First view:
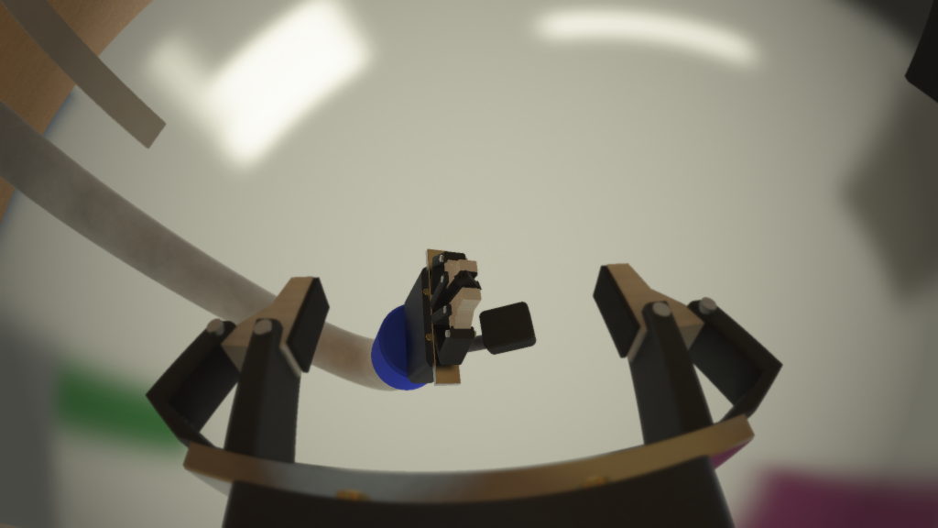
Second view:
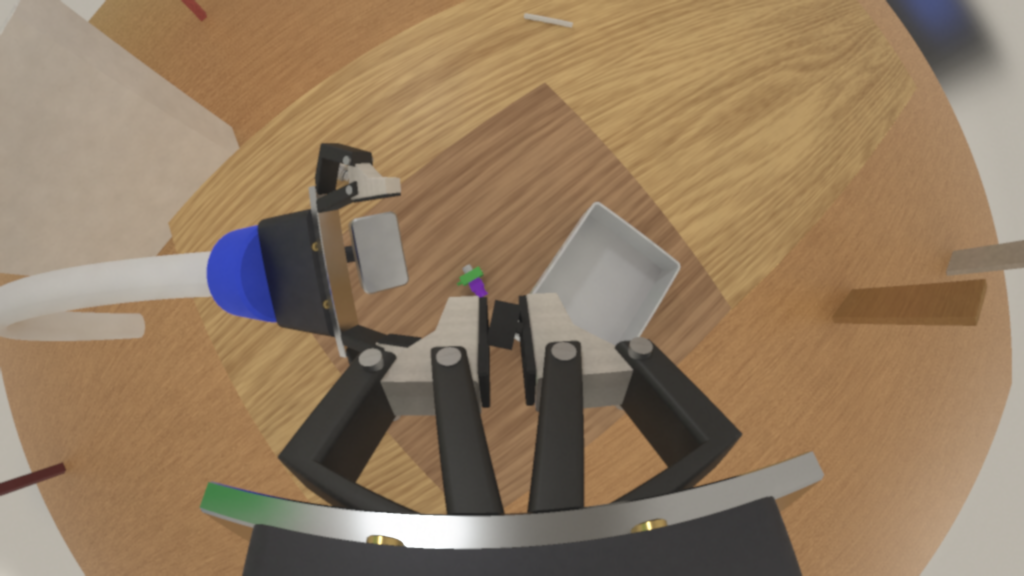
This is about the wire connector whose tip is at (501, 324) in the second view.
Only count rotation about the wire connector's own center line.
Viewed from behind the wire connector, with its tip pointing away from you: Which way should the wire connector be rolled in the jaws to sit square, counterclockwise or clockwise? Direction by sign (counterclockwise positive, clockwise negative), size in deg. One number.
14
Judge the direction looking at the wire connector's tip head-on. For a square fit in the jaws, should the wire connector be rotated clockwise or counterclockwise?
Clockwise
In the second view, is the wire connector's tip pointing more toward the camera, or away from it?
Away
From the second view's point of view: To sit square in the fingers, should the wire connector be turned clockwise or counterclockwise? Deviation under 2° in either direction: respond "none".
Counterclockwise
